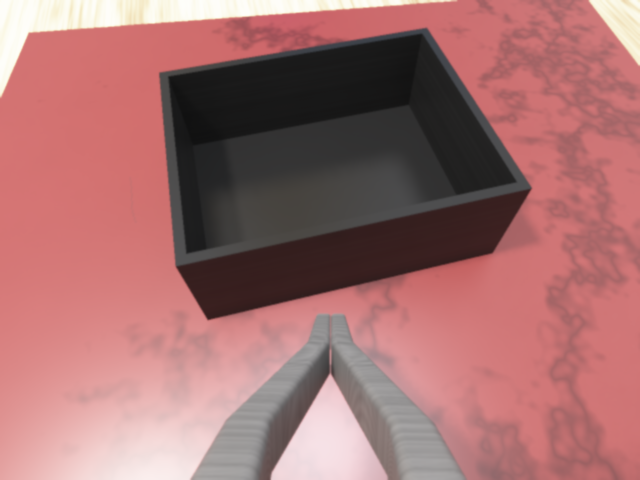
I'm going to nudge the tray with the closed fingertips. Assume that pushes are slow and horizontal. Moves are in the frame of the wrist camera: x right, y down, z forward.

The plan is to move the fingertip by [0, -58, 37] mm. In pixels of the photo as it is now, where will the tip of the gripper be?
[327, 172]

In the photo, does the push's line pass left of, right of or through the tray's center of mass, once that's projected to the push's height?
Through it

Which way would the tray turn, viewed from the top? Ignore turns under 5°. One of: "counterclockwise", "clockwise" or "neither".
neither

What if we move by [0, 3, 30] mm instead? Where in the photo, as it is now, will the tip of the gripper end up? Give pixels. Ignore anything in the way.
[329, 324]

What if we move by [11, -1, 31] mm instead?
[355, 311]

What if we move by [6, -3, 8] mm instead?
[348, 315]
